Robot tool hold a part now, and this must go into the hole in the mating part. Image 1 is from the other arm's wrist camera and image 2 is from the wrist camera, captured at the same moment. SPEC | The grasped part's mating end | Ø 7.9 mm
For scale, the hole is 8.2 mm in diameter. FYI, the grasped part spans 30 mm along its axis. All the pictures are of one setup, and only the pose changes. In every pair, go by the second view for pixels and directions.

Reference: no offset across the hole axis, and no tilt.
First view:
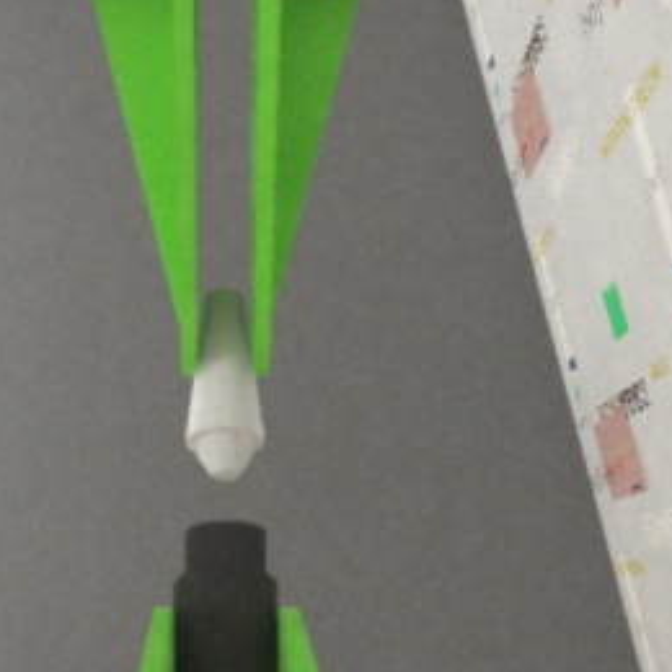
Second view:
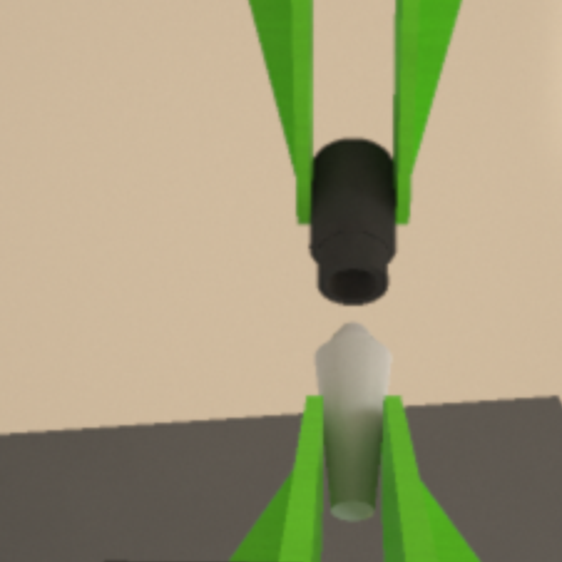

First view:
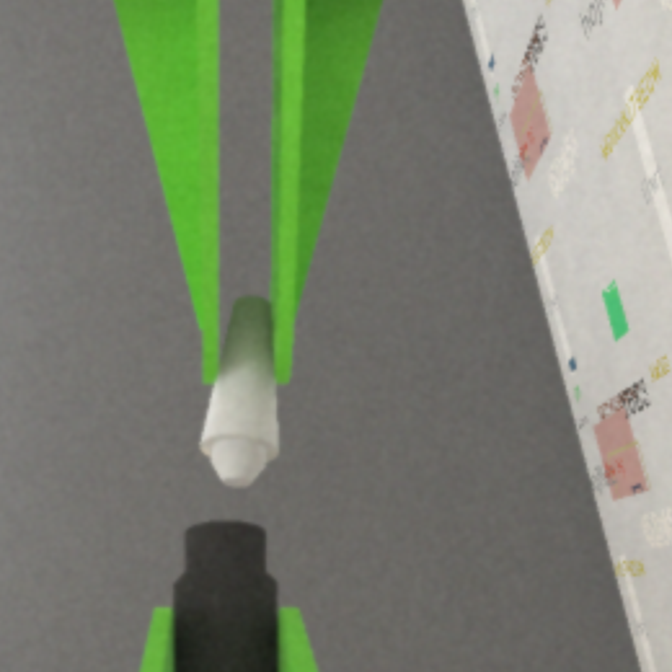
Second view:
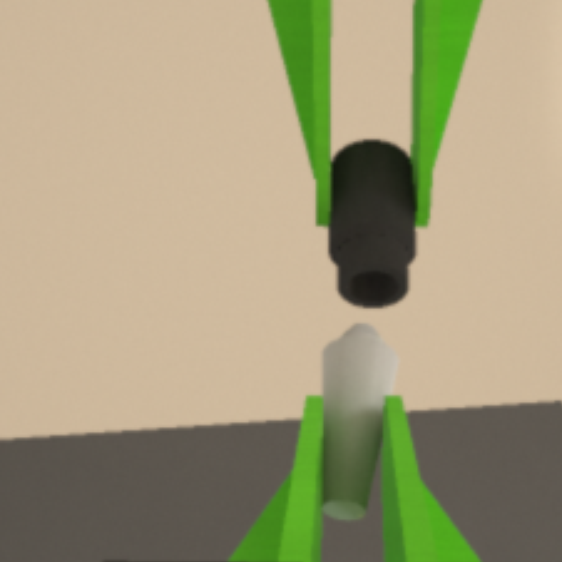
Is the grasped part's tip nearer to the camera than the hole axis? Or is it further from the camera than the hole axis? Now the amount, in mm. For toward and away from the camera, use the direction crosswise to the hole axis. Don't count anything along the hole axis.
Further, 1 mm

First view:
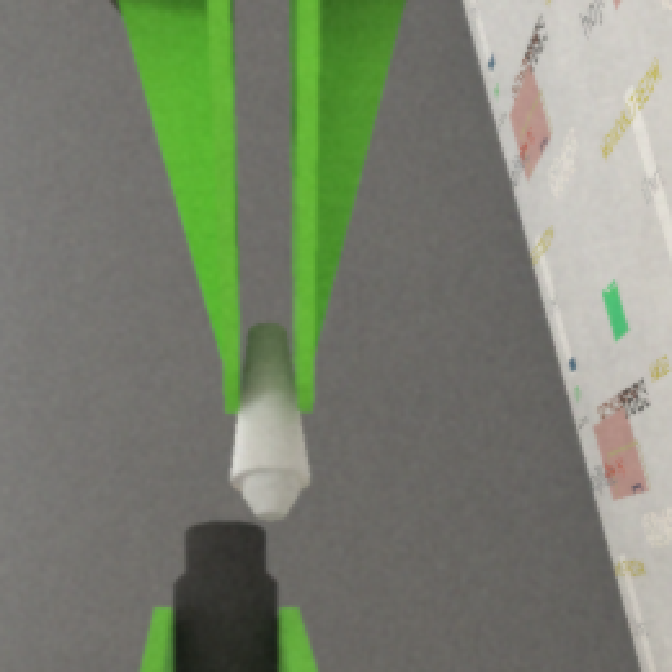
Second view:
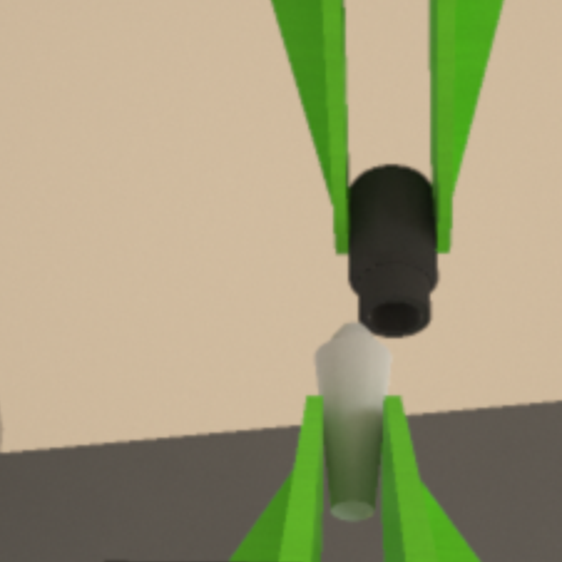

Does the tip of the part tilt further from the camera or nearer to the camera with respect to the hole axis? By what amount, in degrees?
0 deg

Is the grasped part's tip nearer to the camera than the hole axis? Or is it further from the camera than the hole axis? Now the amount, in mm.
0 mm
